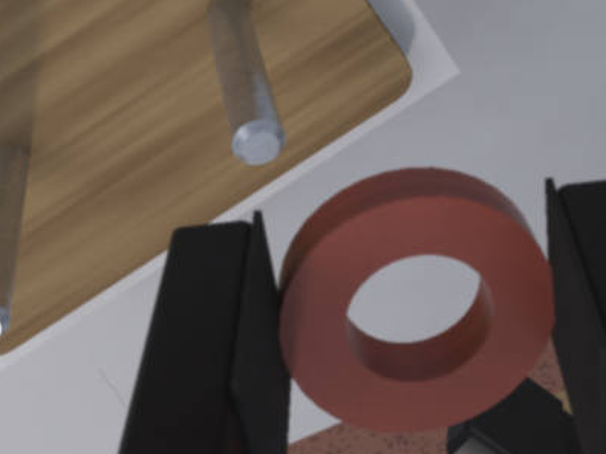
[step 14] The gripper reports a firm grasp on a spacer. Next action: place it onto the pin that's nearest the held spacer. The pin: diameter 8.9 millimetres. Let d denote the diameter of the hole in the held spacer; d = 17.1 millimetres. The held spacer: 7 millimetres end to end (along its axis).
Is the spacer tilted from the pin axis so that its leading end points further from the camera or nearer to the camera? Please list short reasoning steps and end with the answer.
Leading end at [410, 283]
10 mm back along its center line: [426, 340]
If it were straight, that would be at [437, 349]
The difference has a component of 10.5 px nearer to the camera
At about 6.14 px/mm, that's 10.5 / 6.14 = 1.7 mm
Its tail end leans asin(1.7 / 10) = 10° that way, so its leading end points further from the camera
=> further
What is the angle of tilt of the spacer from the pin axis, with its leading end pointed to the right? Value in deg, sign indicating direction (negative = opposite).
5
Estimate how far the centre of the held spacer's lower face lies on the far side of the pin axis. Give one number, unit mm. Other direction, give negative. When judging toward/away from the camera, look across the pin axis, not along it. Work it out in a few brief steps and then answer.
Leading end at [410, 283], pin at [260, 147]
Gap along the axis ≈ 41.7 mm
Pushed straight on, it lands at [333, 93]
Its miss has a component of 27.1 px nearer to the camera
Scale that way ≈ 5.02 px/mm
Offset = 27.1 / 5.02 = 5.4 mm
=> -5.4
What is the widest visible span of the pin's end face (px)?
38
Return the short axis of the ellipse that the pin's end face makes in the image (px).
30
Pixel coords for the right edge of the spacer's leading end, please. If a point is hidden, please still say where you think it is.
[536, 244]
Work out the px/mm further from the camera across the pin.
5.0
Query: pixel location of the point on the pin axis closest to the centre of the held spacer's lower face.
[311, 354]
